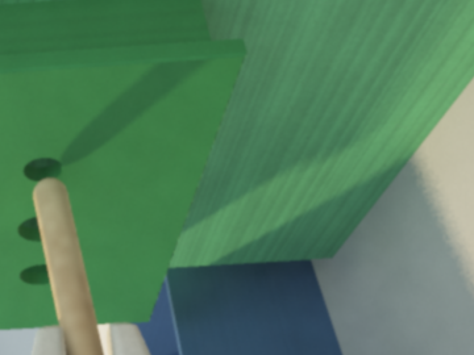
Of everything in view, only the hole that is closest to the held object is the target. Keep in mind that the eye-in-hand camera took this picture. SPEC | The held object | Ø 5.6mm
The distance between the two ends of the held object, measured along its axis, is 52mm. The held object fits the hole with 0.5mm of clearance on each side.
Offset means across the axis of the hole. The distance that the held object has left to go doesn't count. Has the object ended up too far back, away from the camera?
Yes
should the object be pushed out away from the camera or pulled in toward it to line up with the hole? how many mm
pulled in toward the camera, 1.8 mm
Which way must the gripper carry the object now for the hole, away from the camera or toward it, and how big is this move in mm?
Toward the camera, 1.8 mm.
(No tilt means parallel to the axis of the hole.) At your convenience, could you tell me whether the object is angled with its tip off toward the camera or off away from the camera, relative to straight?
Toward
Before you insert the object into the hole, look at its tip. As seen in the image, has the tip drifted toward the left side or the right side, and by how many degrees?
The left side, 6 degrees
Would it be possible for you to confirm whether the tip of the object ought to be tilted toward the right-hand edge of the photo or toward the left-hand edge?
It ought to be tilted toward the right-hand edge.
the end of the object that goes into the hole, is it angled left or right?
left
